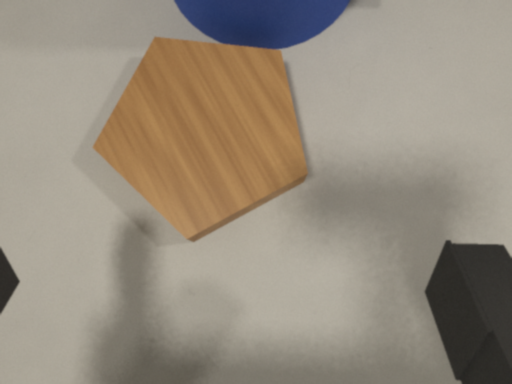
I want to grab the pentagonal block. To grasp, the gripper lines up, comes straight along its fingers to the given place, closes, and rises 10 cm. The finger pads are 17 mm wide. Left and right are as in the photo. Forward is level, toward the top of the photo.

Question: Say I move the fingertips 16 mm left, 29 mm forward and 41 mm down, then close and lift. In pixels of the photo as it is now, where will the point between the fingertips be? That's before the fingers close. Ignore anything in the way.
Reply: (185, 177)

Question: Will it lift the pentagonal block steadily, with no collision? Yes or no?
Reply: No
